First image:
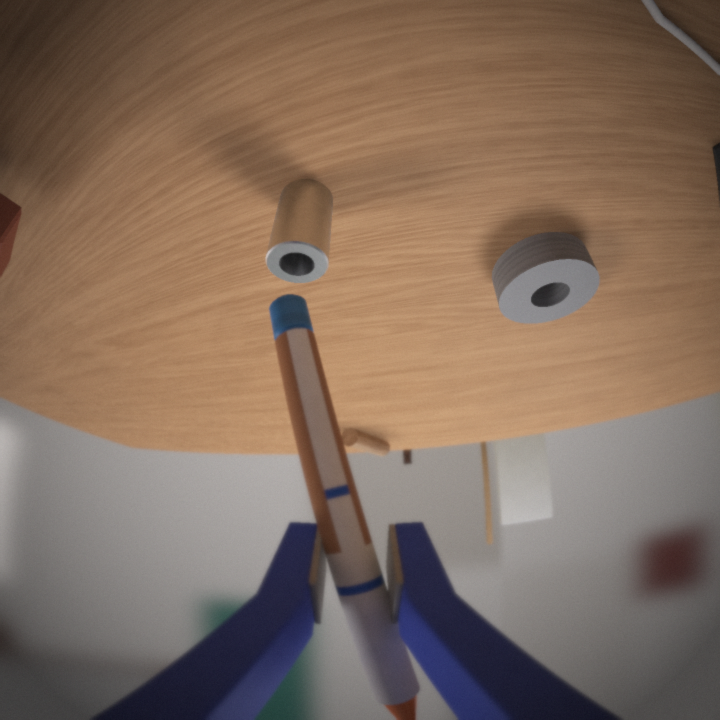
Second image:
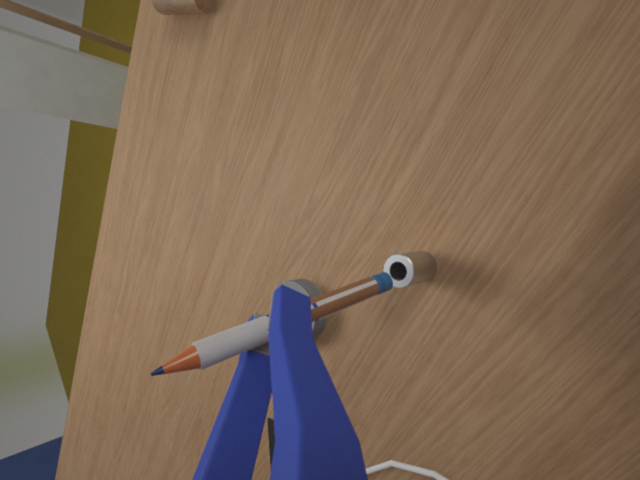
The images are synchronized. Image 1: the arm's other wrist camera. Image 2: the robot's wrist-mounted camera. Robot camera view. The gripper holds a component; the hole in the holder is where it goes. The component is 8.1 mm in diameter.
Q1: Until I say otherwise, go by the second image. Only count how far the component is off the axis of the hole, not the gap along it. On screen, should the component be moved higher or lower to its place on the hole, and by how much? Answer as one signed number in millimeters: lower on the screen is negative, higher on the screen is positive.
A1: +3.0 mm
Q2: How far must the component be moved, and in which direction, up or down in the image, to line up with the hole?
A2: 3.0 mm up
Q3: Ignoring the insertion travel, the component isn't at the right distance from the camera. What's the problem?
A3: It's too close to the camera.
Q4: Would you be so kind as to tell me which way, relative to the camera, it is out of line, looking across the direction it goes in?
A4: Toward the camera
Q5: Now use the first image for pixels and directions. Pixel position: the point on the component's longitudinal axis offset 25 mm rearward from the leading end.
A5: [312, 413]
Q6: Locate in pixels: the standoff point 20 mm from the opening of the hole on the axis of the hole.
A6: [287, 335]
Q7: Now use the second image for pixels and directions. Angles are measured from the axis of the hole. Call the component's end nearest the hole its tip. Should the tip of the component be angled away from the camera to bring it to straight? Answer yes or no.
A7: yes
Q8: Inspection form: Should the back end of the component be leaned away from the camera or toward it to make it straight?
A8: The back end should be leaned 15° toward the camera.
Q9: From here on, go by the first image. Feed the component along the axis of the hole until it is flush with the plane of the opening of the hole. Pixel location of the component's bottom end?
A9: [293, 255]
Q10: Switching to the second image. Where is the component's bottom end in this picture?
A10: [387, 280]
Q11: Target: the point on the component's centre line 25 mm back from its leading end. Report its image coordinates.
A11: [342, 298]
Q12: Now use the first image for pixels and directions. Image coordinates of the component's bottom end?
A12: [287, 303]
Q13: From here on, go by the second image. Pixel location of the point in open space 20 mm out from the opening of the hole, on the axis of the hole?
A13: [374, 275]
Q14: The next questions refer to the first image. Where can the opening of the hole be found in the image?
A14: [296, 264]
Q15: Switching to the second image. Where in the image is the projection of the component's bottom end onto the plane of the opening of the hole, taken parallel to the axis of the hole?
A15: [402, 276]
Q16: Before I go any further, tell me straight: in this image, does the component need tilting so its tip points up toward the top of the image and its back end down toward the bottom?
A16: No
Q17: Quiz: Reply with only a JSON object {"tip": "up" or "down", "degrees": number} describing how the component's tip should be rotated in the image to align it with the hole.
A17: {"tip": "down", "degrees": 6}
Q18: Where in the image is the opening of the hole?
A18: [397, 271]
